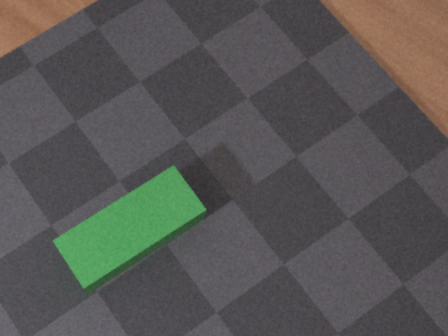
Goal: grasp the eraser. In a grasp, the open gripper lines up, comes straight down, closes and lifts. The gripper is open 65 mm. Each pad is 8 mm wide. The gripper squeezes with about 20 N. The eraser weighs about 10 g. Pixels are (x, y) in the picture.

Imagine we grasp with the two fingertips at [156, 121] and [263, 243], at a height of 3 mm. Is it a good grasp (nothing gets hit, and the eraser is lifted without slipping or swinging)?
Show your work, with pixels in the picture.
Way in: clear.
Between the pads: nothing. They close 5 mm to the side of it.
Answer: No.
